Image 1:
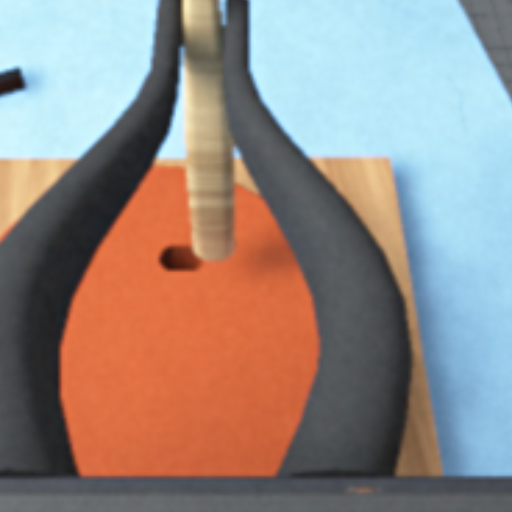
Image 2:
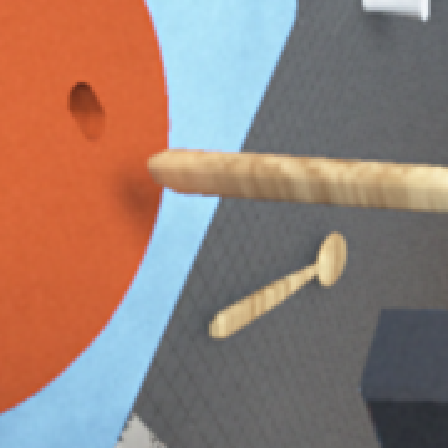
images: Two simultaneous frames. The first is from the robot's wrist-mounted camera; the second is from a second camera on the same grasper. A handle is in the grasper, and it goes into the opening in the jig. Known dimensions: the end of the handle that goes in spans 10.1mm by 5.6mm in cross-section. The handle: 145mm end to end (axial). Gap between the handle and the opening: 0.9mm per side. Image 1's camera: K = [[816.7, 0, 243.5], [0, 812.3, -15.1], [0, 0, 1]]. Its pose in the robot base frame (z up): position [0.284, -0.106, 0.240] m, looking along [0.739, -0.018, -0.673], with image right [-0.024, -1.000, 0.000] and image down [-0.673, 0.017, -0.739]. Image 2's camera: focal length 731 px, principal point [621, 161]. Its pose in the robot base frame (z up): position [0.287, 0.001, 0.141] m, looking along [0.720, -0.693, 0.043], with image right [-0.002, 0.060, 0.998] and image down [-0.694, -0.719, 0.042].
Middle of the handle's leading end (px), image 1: [215, 255]
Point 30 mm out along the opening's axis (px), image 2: [251, 118]
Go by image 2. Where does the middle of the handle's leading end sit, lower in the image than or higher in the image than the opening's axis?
Lower
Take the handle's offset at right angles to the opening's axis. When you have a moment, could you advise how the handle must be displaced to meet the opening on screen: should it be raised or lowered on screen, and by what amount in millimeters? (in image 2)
Raised, 10 mm
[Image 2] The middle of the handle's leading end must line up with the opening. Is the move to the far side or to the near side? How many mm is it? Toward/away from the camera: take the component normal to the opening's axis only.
Near side, 2 mm
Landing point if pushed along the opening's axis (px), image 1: [216, 279]
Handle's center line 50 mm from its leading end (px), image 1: [209, 135]
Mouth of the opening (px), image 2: [87, 111]
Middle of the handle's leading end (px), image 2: [155, 169]
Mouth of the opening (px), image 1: [182, 258]
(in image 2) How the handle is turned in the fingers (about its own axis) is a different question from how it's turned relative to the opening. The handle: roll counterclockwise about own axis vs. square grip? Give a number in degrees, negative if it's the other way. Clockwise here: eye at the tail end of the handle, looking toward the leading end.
0
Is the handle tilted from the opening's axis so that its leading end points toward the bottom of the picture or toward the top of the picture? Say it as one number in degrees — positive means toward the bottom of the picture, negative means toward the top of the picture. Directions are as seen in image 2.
-2
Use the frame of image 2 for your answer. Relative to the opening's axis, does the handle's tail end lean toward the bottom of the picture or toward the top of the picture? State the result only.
Down
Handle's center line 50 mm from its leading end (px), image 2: [419, 188]
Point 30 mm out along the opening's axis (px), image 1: [175, 192]
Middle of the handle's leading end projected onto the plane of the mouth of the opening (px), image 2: [92, 167]
